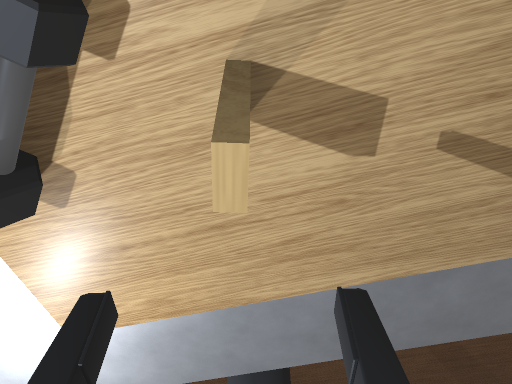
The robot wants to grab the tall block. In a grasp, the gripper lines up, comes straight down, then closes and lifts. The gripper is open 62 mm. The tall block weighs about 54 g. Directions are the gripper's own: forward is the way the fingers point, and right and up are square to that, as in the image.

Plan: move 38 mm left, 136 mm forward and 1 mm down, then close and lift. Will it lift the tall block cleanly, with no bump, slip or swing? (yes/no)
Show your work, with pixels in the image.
Open fingertips: (115, 110) and (225, 108)
Their height above the table: 79 mm
Way in: a finger hits the tall block at (221, 142).
Answer: no
